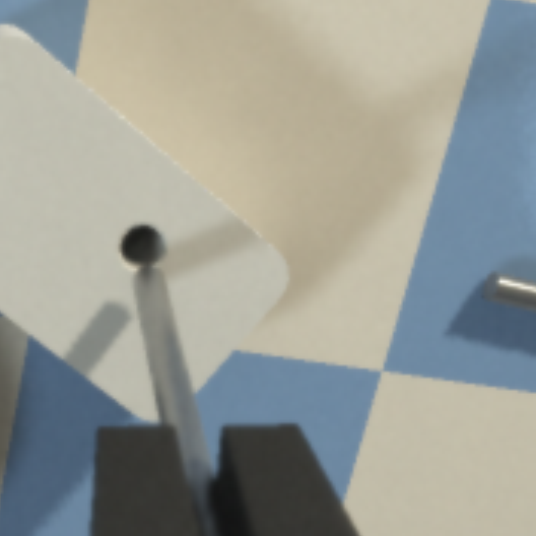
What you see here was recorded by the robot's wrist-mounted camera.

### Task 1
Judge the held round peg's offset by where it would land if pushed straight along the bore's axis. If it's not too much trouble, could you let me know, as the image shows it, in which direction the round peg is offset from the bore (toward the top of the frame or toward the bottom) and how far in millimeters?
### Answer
Toward the bottom of the frame, 3.4 mm

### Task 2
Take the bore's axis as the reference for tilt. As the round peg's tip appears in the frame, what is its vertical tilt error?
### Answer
Tip tilted up

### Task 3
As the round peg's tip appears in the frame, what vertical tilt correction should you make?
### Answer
Tip tilted down

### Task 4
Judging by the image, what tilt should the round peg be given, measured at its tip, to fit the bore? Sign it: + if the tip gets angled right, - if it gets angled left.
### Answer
-4°

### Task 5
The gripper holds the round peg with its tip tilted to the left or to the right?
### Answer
The tip is tilted to the right.
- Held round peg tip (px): (148, 280)
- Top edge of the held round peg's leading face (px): (149, 265)
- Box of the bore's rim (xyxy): [120, 226, 164, 269]
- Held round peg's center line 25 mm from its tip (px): (170, 378)
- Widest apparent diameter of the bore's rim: 45 px
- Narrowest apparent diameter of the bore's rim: 42 px
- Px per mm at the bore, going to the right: 8.1
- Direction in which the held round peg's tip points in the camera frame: [-0.02, -0.55, 0.83]
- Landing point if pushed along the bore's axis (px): (145, 275)
